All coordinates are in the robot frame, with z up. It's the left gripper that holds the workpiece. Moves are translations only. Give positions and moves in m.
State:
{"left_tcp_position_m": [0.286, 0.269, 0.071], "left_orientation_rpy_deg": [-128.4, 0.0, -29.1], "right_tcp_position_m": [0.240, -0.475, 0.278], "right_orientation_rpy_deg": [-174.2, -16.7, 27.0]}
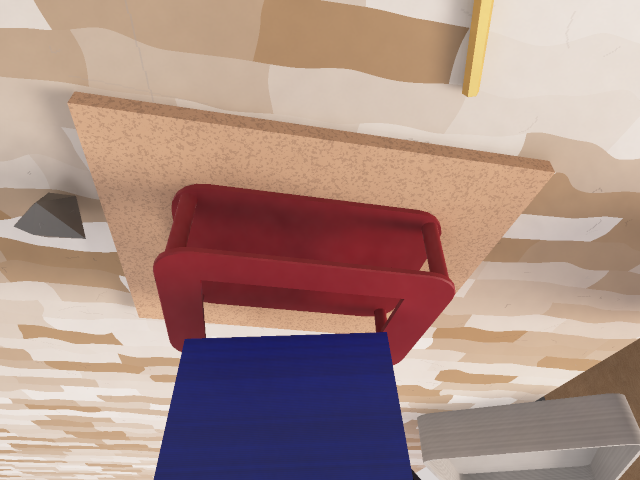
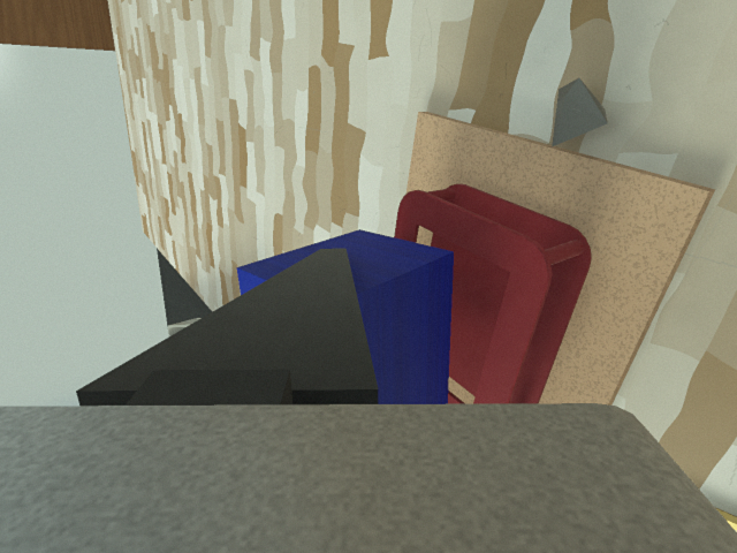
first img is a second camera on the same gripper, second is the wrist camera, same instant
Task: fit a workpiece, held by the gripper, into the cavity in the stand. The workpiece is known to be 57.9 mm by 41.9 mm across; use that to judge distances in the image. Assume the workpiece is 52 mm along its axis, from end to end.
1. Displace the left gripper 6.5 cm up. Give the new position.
[0.286, 0.269, 0.136]

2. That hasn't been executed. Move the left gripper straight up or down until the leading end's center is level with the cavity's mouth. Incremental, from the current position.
[0.000, 0.000, -0.012]
